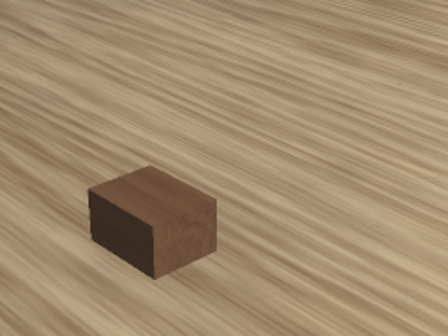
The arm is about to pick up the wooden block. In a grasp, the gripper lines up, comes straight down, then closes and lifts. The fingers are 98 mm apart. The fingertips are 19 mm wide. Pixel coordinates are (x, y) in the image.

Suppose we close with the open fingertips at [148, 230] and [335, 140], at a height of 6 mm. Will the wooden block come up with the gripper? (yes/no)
no
